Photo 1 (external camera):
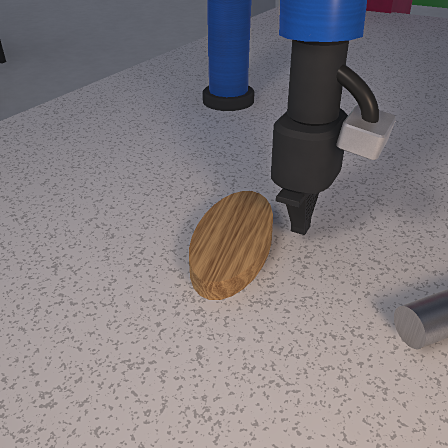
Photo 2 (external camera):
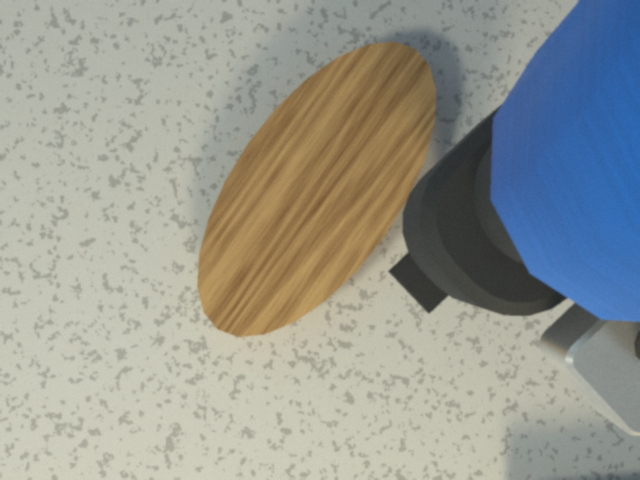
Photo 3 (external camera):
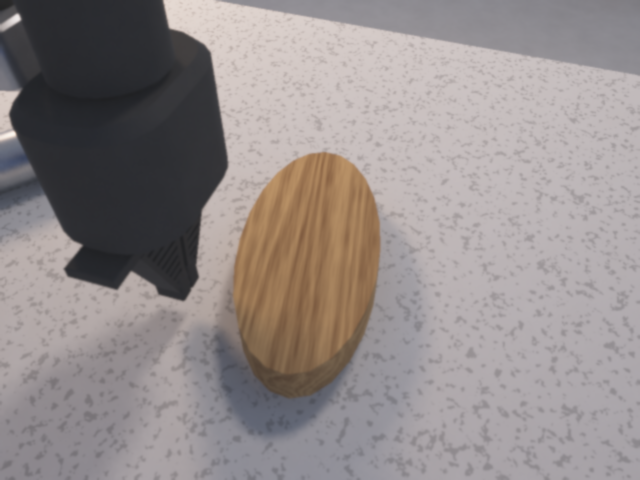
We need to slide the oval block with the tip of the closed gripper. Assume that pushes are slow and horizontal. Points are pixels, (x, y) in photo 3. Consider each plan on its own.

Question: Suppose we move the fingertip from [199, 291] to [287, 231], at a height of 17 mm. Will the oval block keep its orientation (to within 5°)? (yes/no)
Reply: no

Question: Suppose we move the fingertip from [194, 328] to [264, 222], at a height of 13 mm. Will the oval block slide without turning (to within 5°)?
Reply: No.

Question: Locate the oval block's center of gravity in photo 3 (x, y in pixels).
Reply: [309, 257]

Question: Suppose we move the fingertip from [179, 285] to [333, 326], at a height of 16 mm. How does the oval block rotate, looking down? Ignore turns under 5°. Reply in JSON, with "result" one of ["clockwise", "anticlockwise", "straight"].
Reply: {"result": "anticlockwise"}

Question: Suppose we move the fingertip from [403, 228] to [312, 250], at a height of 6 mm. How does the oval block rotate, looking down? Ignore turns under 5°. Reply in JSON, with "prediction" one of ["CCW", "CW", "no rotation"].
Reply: {"prediction": "CCW"}

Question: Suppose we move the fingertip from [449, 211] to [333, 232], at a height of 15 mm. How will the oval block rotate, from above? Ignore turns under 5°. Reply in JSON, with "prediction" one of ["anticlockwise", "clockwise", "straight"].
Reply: {"prediction": "anticlockwise"}

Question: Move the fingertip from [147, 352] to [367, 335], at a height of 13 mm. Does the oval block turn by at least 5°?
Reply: Yes.

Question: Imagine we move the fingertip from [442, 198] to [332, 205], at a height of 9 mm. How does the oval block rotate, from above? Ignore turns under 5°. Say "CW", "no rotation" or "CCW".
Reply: CCW

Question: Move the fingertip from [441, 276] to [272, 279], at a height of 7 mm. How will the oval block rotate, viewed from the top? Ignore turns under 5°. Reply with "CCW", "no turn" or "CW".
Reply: CW

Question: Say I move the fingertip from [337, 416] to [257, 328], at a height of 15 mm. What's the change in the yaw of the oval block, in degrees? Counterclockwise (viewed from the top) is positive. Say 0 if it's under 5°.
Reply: -21

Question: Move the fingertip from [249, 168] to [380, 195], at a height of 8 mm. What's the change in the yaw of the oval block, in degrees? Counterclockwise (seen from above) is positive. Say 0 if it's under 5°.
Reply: -37
